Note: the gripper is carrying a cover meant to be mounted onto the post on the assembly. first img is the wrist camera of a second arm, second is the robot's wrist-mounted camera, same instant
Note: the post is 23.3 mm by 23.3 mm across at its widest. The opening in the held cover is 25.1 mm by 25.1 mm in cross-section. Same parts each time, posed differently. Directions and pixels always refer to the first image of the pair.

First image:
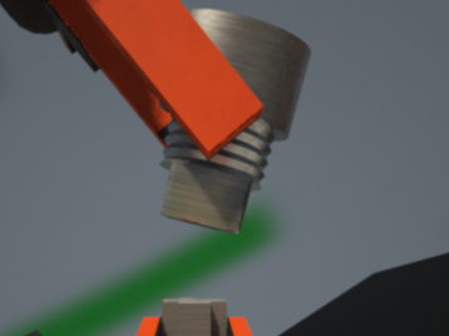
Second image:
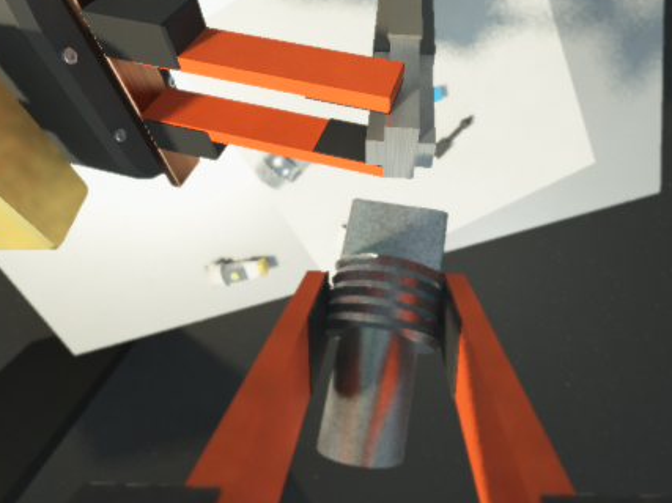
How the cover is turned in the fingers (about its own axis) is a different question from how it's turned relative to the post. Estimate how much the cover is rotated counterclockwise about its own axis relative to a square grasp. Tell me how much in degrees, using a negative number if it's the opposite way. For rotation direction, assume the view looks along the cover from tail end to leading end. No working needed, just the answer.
1.0

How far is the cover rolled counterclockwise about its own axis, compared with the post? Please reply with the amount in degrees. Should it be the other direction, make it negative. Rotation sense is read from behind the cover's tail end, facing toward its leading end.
1.1
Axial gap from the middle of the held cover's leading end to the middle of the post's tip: 28.0 mm

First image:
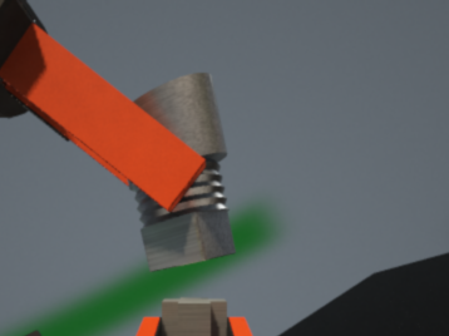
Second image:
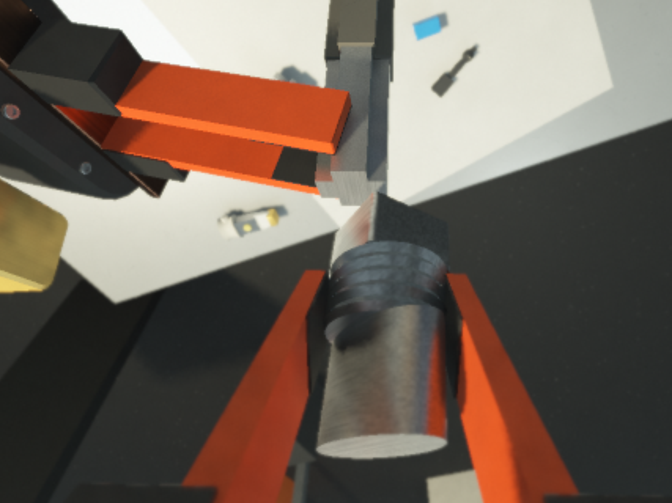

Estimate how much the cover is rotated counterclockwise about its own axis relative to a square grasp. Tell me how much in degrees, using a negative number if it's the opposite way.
-30.3

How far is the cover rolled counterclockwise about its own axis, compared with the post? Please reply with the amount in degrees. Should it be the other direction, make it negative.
-33.0
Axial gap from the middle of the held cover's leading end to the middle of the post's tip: 14.5 mm
